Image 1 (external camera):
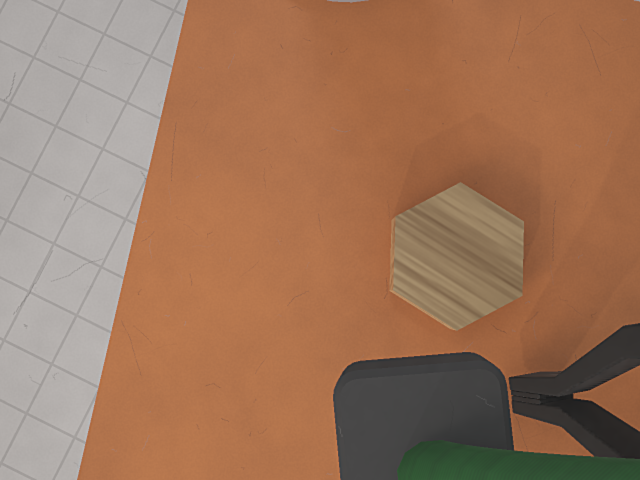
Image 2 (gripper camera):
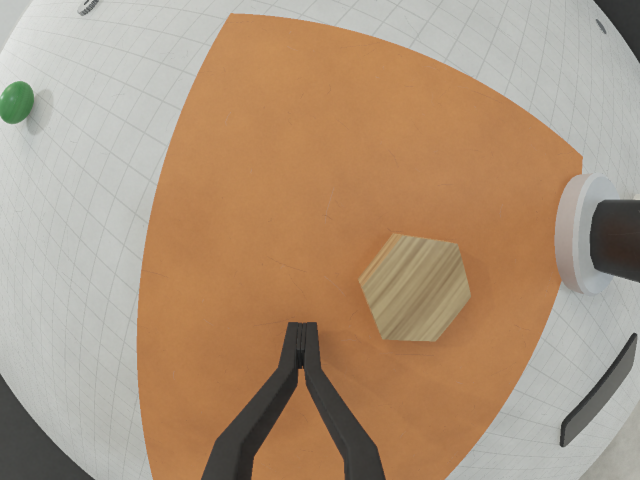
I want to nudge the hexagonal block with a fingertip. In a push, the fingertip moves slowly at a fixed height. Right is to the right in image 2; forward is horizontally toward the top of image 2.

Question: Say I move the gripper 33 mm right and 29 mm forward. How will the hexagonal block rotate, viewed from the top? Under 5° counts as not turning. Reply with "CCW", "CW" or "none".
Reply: CW

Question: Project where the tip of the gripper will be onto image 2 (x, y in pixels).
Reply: [372, 276]

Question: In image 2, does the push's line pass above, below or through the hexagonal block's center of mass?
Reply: Above it
